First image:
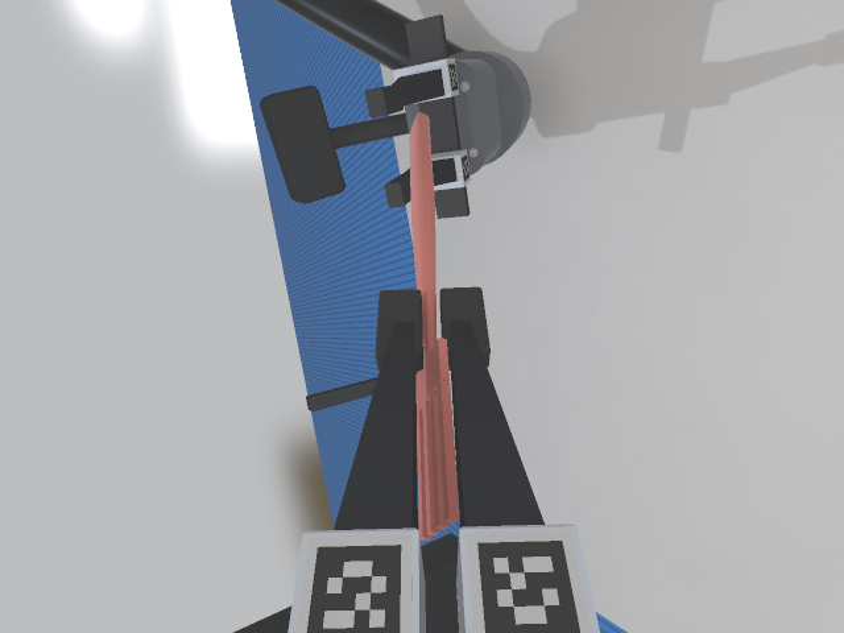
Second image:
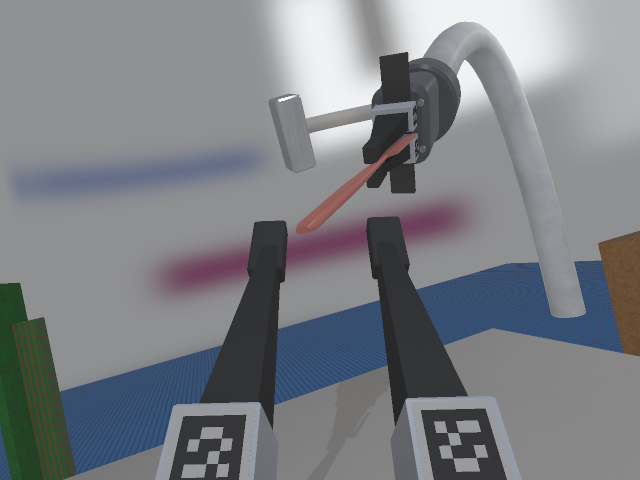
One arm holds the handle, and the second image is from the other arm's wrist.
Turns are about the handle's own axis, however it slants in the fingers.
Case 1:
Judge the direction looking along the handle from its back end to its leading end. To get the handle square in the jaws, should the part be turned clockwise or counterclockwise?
counterclockwise
